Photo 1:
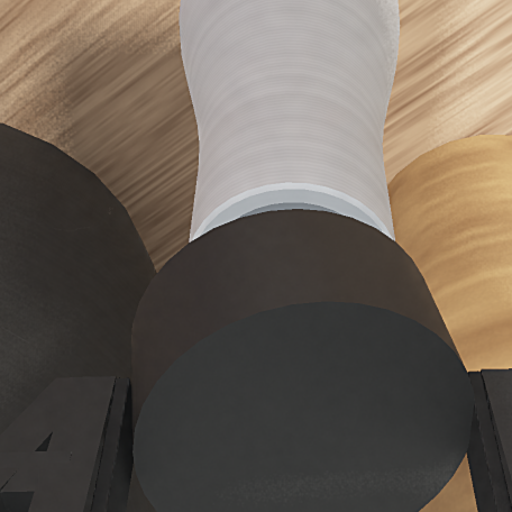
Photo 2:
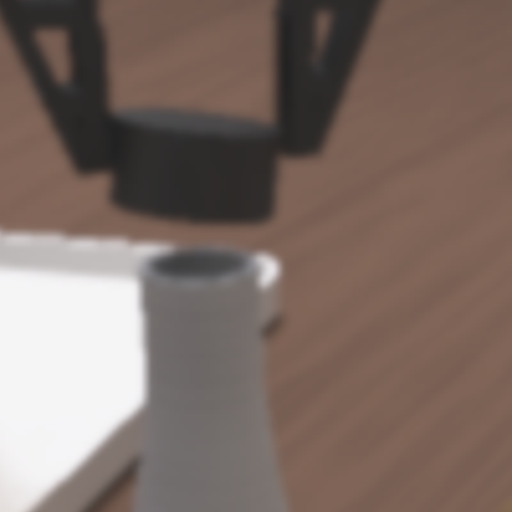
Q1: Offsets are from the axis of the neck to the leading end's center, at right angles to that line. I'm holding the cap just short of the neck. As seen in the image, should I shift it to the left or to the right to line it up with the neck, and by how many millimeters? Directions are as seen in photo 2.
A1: To the right, 0.6 mm
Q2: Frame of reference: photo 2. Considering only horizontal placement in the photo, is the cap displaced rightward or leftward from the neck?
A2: It's displaced leftward.
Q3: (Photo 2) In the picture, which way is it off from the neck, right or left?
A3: left
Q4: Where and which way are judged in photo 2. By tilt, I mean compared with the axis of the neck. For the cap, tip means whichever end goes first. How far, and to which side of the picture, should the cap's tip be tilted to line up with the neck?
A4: 7° to the right
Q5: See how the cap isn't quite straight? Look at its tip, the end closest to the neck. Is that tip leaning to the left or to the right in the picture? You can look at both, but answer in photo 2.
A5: Left
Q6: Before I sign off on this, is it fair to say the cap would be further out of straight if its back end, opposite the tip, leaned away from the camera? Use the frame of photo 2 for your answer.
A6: Yes
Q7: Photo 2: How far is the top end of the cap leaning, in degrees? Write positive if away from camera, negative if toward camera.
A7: +6°
